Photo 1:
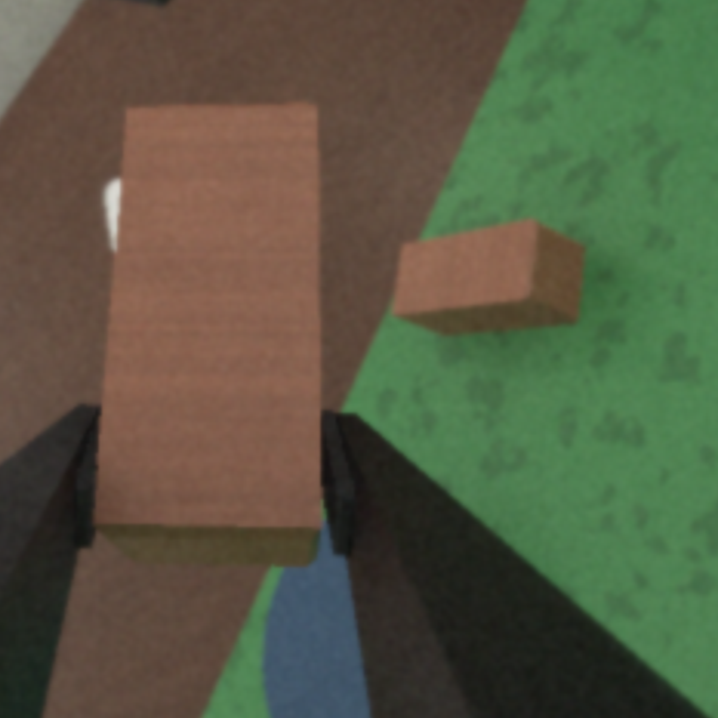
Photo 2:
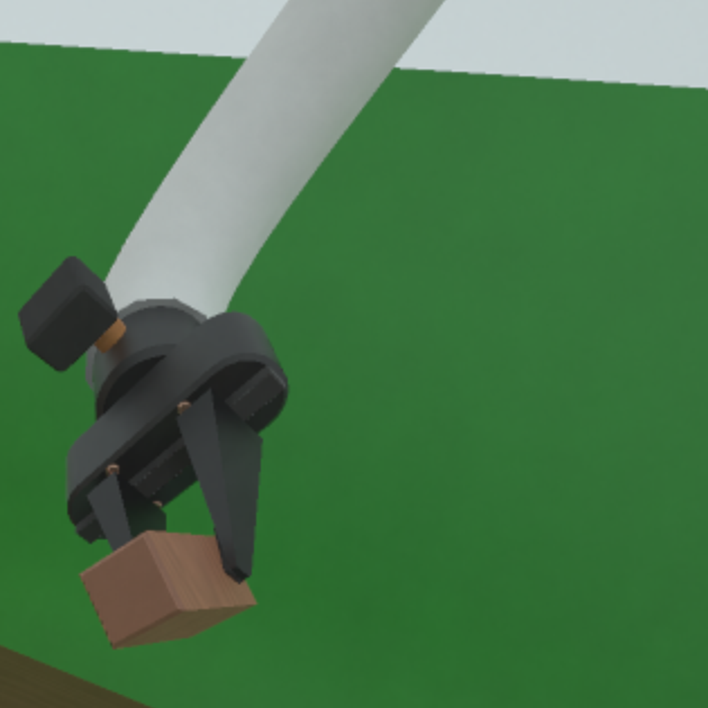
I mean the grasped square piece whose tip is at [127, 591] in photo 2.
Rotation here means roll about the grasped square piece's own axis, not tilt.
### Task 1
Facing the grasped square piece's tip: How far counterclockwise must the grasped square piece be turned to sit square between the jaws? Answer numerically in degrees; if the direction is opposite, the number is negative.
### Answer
+5
